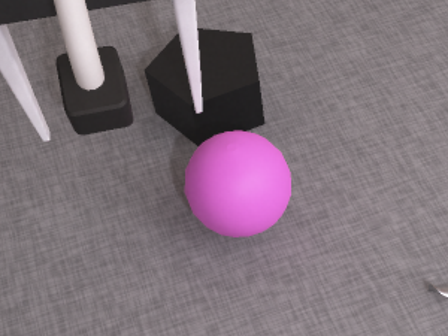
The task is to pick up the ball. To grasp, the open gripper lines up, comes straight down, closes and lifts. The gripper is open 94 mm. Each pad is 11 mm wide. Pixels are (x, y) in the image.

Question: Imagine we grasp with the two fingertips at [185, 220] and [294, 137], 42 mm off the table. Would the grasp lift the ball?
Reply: Yes
